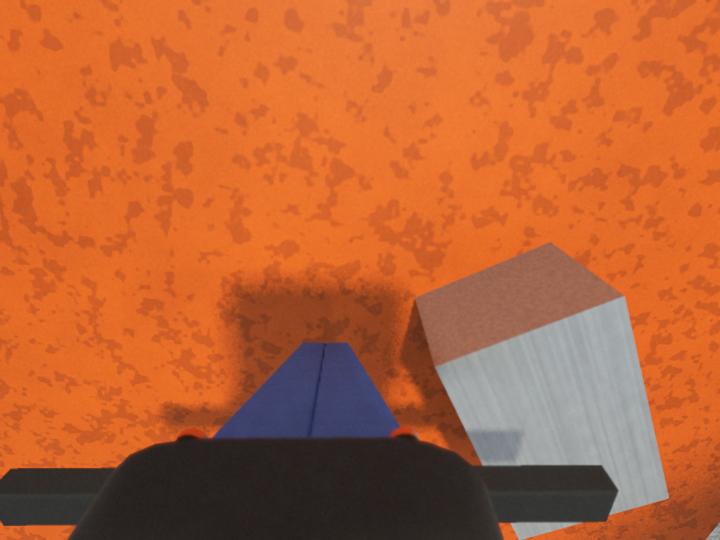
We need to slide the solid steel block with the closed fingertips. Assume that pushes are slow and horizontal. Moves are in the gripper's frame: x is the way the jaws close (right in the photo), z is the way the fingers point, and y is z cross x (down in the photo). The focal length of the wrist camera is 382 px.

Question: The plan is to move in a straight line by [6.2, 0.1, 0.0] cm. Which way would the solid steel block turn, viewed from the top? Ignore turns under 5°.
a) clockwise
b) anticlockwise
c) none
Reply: a
